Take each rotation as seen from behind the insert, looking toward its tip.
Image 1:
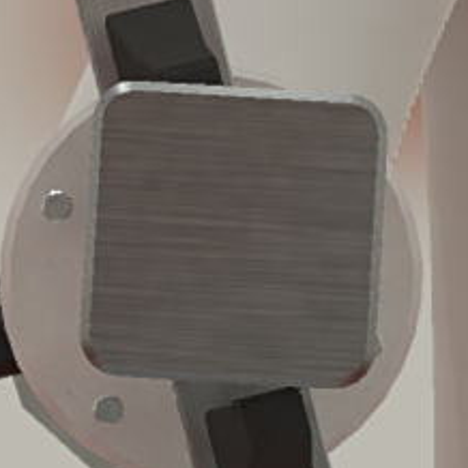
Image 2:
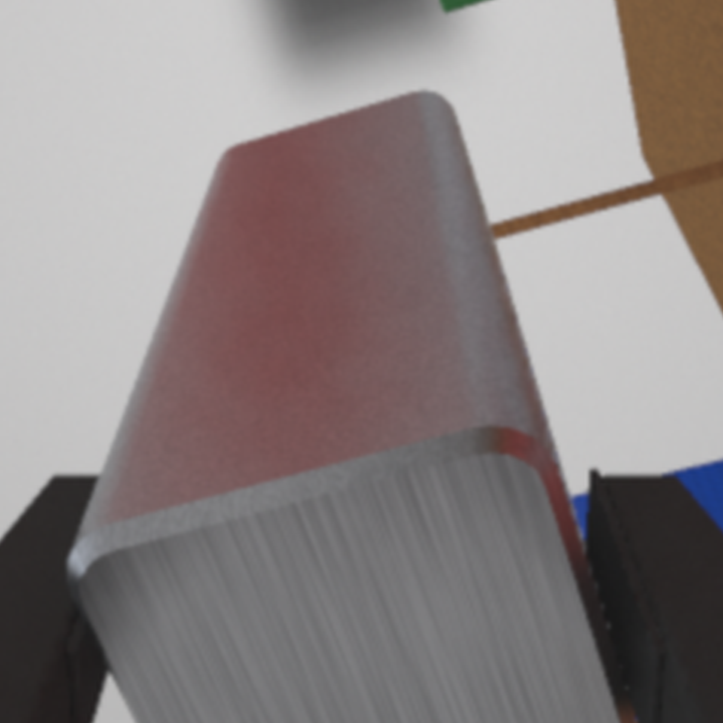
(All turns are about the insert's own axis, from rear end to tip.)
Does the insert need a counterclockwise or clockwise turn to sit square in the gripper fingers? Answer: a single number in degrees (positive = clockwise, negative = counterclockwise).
18
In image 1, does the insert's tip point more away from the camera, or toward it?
Toward
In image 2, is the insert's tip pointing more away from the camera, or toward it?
Away
